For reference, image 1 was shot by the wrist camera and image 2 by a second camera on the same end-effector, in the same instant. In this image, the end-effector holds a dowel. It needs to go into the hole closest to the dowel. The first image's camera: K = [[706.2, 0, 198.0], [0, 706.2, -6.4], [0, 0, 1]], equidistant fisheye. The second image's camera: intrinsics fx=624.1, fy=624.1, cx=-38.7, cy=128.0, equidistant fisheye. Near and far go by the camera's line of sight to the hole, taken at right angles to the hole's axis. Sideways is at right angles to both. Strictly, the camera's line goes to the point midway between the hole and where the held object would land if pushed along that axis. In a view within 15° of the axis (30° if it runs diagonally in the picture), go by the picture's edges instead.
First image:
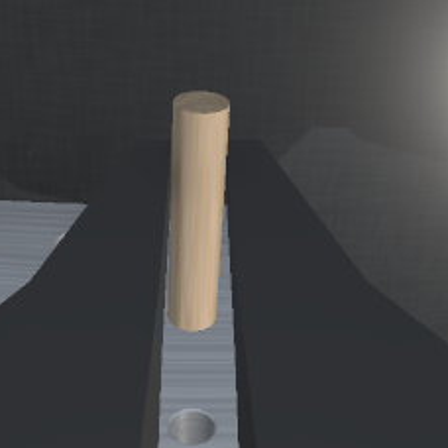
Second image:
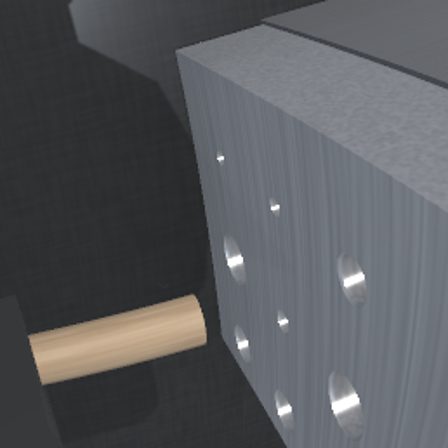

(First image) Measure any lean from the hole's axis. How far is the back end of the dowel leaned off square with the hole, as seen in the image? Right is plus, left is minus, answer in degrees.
2°
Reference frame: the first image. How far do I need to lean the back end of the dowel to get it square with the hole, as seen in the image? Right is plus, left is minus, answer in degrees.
-2°
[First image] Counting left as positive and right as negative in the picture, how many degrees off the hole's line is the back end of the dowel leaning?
-2°
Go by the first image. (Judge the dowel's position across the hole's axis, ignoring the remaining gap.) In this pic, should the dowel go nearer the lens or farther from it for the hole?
Nearer
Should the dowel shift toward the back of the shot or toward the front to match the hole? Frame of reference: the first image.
Toward the front
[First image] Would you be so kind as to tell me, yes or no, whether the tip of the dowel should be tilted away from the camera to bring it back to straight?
Yes
